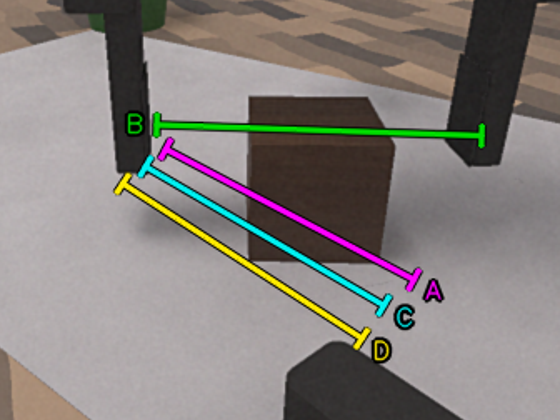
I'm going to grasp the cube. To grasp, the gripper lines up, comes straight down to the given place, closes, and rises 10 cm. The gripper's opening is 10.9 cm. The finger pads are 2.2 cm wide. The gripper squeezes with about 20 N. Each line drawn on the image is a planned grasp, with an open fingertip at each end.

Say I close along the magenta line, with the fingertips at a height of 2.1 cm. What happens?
It slips out as the fingers close.
